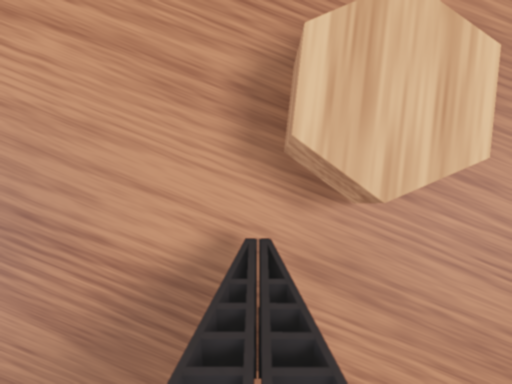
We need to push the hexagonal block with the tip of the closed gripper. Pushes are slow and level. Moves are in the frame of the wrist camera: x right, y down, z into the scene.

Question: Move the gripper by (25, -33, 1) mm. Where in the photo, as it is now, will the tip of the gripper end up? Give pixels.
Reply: (346, 145)

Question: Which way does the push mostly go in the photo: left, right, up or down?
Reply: up

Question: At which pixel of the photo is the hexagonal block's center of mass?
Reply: (378, 105)

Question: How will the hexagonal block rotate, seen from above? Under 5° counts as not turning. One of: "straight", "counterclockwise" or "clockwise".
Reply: straight

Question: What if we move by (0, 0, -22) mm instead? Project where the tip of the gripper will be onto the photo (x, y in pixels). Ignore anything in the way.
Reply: (258, 277)

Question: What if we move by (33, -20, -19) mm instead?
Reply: (394, 191)
